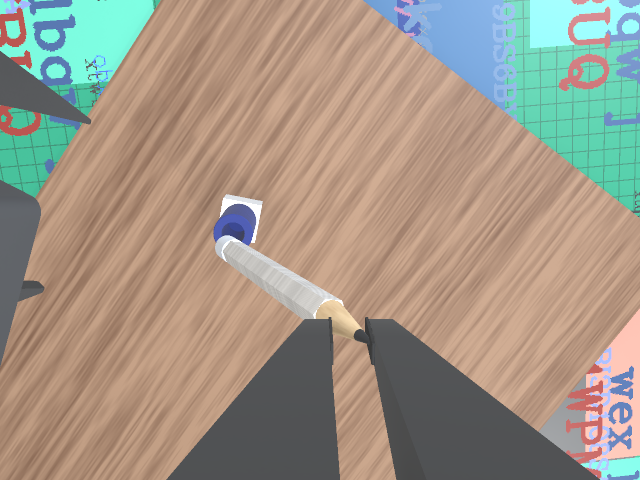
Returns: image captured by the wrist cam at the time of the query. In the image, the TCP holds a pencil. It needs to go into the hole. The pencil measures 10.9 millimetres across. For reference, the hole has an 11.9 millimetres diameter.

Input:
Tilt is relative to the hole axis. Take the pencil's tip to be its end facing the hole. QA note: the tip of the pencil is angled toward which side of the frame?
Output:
Left

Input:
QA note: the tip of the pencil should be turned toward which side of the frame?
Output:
Right
